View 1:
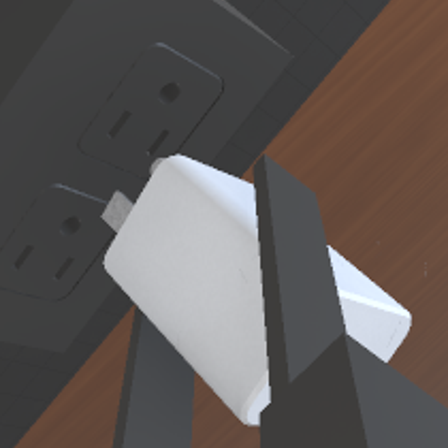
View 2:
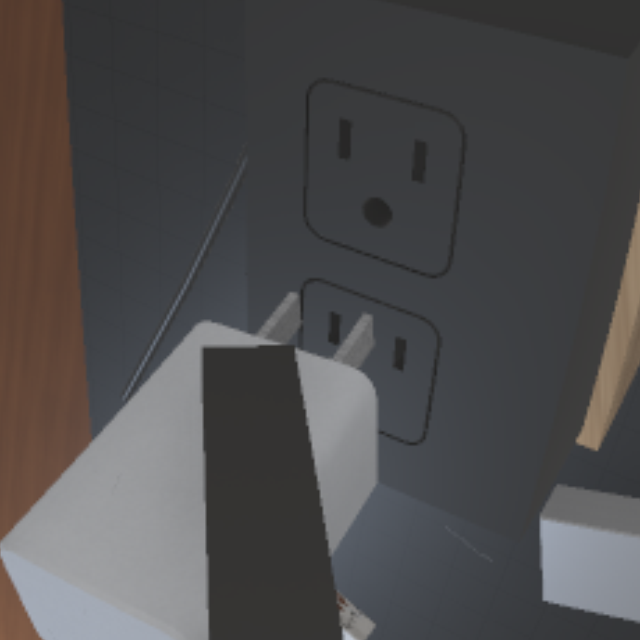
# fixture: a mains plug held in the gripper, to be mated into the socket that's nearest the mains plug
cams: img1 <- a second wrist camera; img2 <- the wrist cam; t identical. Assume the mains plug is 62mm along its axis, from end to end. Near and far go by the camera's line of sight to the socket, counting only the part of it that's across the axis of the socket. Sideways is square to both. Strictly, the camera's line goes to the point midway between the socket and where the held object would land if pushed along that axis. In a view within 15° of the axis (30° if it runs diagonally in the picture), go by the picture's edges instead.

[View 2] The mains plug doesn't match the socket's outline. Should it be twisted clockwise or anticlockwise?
clockwise
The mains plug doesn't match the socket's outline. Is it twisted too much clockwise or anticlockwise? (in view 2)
anticlockwise
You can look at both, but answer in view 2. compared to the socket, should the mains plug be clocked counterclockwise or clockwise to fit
clockwise
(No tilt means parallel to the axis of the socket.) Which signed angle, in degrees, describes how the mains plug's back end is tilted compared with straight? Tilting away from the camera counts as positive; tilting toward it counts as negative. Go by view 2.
+4°
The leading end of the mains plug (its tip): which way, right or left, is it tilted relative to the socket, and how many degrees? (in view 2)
Left, 6°
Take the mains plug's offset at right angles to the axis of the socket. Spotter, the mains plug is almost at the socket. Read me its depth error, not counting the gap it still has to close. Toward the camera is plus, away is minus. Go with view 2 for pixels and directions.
+10.8 mm
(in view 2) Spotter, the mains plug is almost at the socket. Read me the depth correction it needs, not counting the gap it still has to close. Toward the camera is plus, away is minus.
-10.8 mm
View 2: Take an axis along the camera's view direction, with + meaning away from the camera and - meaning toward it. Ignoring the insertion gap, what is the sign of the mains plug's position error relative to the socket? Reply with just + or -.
-
